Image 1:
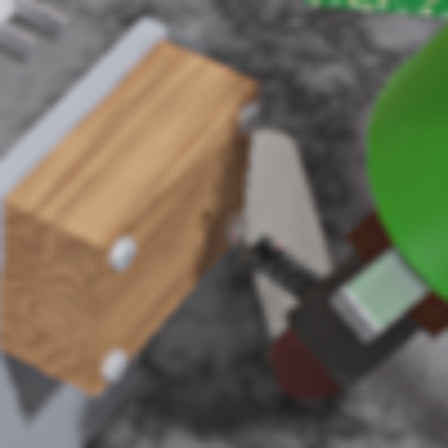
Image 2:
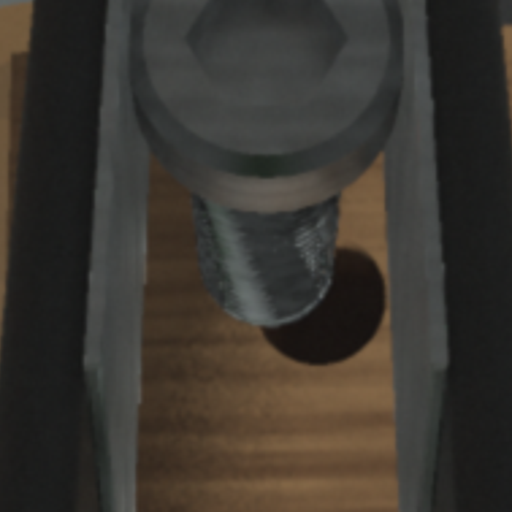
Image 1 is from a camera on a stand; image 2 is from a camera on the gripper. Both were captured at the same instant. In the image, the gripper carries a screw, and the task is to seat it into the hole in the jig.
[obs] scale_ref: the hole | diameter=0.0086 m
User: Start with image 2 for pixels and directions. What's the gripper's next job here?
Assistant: Swing the screw's back end 9.2° left and 5.6° down in the image, pivoting on its tip. Shift the screw 1.4 mm right. Then guide it straight in.
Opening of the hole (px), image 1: [201, 227]
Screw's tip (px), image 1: [254, 247]
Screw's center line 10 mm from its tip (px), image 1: [290, 273]
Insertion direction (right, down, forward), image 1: [-0.83, -0.40, 0.39]
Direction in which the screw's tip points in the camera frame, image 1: [-0.72, -0.55, 0.41]
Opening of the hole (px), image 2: [319, 298]
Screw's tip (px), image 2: [266, 262]
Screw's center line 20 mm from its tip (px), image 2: [266, 151]
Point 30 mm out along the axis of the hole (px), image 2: [237, 200]
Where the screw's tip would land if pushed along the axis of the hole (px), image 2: [298, 298]
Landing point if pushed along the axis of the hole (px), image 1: [204, 224]
